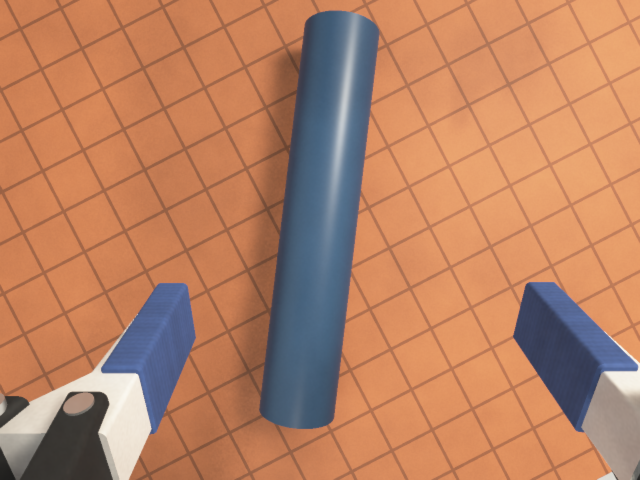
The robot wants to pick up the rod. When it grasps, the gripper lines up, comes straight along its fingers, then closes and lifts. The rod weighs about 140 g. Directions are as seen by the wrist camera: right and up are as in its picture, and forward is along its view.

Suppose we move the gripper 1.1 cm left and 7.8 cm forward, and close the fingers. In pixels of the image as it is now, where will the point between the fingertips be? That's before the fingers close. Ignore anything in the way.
(316, 281)

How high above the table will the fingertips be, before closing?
1.2 cm

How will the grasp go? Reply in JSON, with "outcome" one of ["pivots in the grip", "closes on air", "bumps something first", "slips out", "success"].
{"outcome": "success"}

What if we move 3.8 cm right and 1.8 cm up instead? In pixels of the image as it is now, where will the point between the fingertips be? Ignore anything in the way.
(496, 244)

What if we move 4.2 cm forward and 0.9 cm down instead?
(345, 316)
